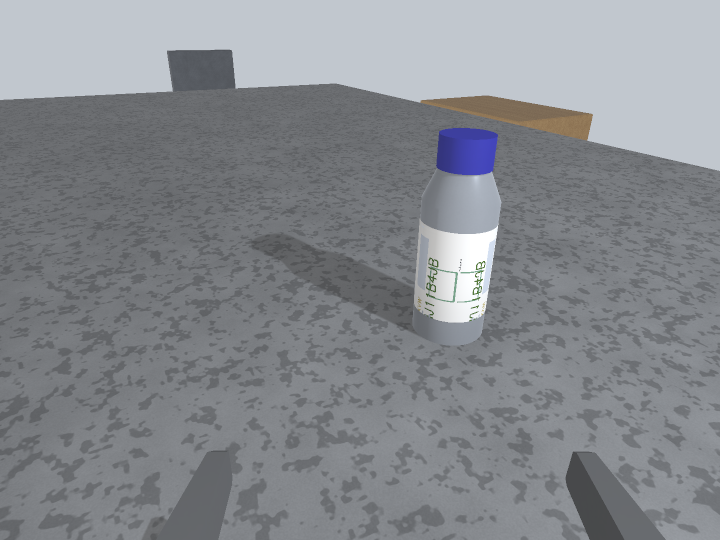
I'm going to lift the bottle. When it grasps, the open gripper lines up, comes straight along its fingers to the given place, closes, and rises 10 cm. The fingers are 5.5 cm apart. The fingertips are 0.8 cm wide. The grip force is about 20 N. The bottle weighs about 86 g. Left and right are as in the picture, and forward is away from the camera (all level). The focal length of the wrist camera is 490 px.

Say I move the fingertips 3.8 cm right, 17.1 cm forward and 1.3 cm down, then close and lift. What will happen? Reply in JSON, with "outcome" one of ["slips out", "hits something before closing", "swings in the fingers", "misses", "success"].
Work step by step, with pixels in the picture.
Open fingertips: [394, 199] and [507, 200]
Their height above the table: 8.1 cm
Way in: clear.
The fingers overlap it by 0.6 cm from their tips.
They meet a corner or a slope.
That's too steep for friction to hold.
Answer: {"outcome": "slips out"}

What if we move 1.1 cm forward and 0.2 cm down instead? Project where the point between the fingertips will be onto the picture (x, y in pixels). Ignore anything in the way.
[395, 423]
